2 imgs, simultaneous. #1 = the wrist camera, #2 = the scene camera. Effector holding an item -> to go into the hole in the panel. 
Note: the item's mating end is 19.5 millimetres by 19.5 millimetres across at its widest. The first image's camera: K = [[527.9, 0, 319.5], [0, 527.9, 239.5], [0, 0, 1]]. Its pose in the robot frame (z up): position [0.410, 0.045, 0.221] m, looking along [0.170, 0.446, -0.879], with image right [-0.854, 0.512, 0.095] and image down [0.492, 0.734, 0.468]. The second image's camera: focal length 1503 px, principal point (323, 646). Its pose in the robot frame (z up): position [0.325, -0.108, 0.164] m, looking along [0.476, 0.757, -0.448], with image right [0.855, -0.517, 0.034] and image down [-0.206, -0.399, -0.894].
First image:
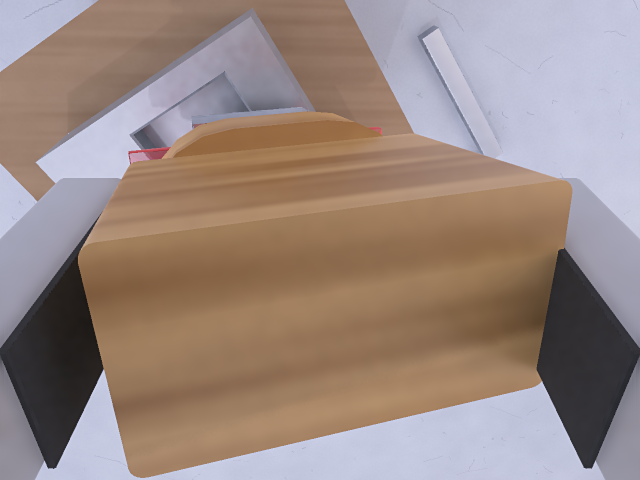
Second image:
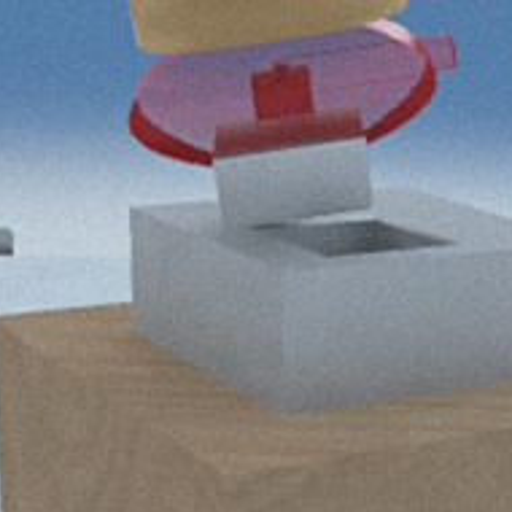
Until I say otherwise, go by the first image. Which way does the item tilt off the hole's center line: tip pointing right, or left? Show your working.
Tip at (251, 164)
50 mm back along its center line: (326, 283)
If it were straight, that would be at (242, 334)
The difference has a component of 72.0 px right
At about 9.91 px/mm, that's 72.0 / 9.91 = 7.3 mm
Its back end leans asin(7.3 / 50) = 8° that way, so its tip points left
Answer: left

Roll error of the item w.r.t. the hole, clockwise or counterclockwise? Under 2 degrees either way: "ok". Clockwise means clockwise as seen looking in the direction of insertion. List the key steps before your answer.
Across its tip, its midline runs from (200, 170) to (300, 159)
Matched to the hole, that would run from (210, 193) to (293, 135)
So it's rolled about 29° clockwise
Answer: clockwise

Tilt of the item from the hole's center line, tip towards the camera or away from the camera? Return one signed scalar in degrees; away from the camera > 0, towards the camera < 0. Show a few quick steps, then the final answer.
Tip at (251, 164)
50 mm back along its center line: (326, 283)
If it were straight, that would be at (242, 334)
The difference has a component of 56.0 px towards the camera
At about 8.35 px/mm, that's 56.0 / 8.35 = 6.7 mm
Its back end leans asin(6.7 / 50) = 8° that way, so its tip points away from the camera
Answer: 8

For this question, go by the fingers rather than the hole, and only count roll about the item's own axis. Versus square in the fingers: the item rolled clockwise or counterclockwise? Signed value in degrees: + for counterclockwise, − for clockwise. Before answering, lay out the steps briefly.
Across its tip, its midline runs from (200, 170) to (300, 159)
Square in the fingers, that would run from (200, 167) to (300, 161)
So it's rolled about 3° counterclockwise
Answer: 3
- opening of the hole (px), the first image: (211, 151)
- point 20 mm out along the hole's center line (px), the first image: (200, 192)
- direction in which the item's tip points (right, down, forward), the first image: [-0.26, -0.36, 0.89]
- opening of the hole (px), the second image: (352, 234)
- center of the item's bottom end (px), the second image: (297, 199)
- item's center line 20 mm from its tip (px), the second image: (274, 43)
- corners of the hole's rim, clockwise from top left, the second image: (249, 226), (374, 215), (457, 243), (326, 256)
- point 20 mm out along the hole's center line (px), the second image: (358, 77)
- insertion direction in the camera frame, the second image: [-0.03, 0.89, 0.45]
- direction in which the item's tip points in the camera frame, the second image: [0.14, 0.84, 0.53]
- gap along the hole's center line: 4.2 mm
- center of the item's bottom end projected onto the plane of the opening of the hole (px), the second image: (296, 231)
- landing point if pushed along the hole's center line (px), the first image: (252, 156)
